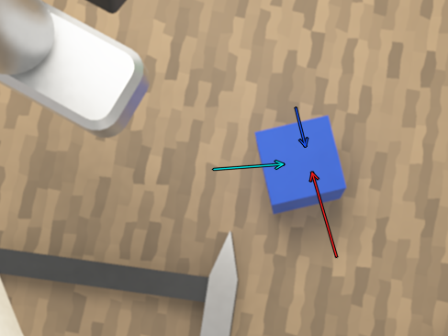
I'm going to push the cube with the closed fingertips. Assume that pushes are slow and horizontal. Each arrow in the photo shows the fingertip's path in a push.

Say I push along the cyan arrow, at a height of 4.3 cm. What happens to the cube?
It slides along with almost no turn.

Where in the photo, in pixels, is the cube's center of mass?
(299, 167)

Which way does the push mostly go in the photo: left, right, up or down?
right
